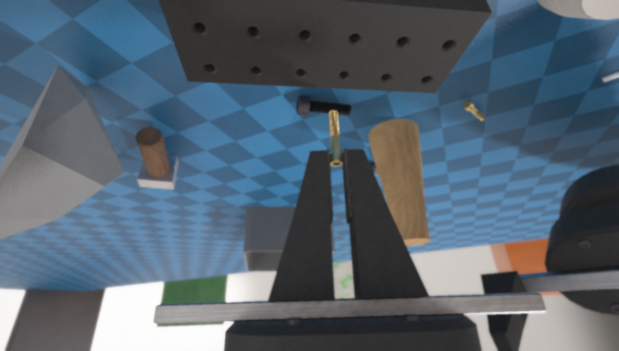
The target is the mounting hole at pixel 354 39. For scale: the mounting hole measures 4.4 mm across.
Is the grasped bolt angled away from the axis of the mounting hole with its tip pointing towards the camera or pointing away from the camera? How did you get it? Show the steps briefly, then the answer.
Tip at [333, 112]
20 mm back along its center line: [335, 152]
If it were straight, that would be at [336, 150]
The difference has a component of 1.1 px away from the camera
At about 1.19 px/mm, that's 1.1 / 1.19 = 0.9 mm
Its back end leans asin(0.9 / 20) = 3° that way, so its tip points towards the camera
So: towards
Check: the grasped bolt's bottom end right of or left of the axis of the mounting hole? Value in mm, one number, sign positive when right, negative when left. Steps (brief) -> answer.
Tip at [333, 112], mounting hole at [354, 39]
Gap along the axis ≈ 11.8 mm
Pushed straight in, it lands at [331, 92]
Its miss has a component of 28.4 px left
Scale that way ≈ 2.38 px/mm
Offset = 28.4 / 2.38 = 11.9 mm
So: -11.9
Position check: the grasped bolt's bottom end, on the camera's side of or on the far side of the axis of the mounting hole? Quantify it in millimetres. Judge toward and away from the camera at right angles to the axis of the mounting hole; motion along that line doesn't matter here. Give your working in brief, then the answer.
Tip at [333, 112], mounting hole at [354, 39]
Gap along the axis ≈ 11.8 mm
Pushed straight in, it lands at [331, 92]
Its miss has a component of 47.9 px away from the camera
Scale that way ≈ 1.75 px/mm
Offset = 47.9 / 1.75 = 27.4 mm
So: 27.4 mm to the far side
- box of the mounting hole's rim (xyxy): [348, 34, 360, 44]
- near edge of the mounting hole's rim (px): [354, 34]
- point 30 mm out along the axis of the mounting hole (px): [363, 101]
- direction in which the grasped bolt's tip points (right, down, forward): [-0.02, -0.92, 0.39]
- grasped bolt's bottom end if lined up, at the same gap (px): [357, 62]
